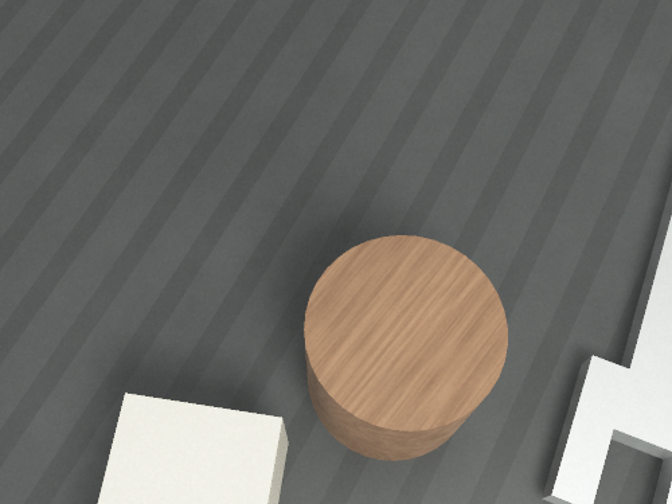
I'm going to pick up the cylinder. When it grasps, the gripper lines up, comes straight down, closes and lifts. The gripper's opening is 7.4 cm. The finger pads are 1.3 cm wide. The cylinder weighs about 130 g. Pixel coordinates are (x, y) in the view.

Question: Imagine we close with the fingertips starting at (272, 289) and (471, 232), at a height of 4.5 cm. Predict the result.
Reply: It slips out as the fingers close.
